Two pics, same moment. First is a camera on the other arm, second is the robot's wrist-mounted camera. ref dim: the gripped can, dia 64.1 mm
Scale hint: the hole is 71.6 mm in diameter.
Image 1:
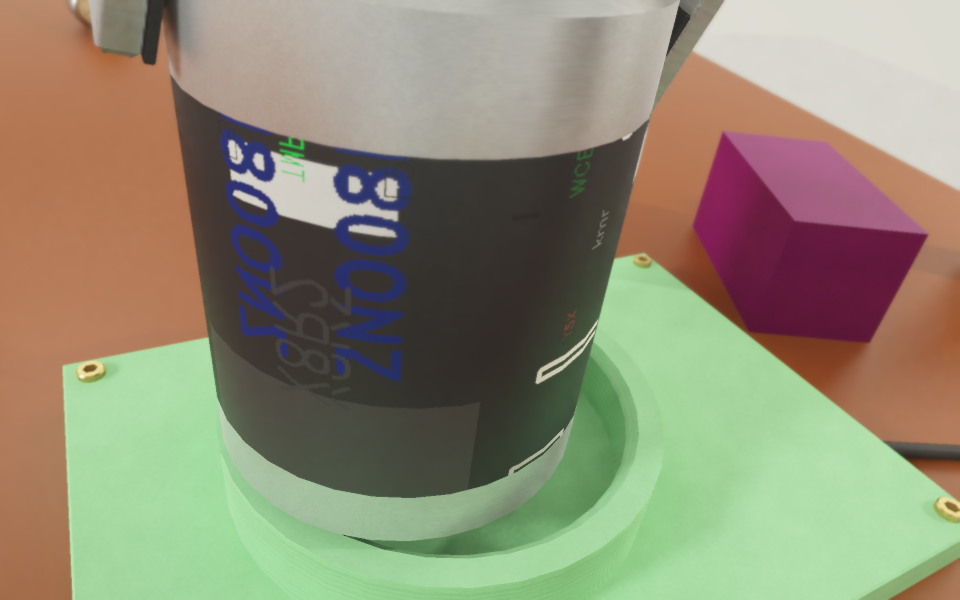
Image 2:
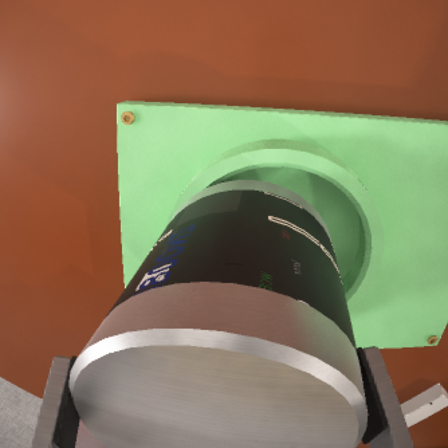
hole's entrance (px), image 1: [447, 389]
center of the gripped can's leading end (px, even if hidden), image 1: [401, 403]
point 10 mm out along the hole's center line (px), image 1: [451, 350]
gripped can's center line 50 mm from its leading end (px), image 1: [415, 156]
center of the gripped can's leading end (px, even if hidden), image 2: [247, 257]
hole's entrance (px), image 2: [273, 258]
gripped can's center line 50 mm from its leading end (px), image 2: [229, 350]
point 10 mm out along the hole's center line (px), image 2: [272, 272]
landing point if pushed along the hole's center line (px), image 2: [247, 257]
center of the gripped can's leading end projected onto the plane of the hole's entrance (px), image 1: [401, 403]

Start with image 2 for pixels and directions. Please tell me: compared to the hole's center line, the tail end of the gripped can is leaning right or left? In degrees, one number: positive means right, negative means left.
0

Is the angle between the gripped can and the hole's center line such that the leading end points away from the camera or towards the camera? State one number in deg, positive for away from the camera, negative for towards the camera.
0
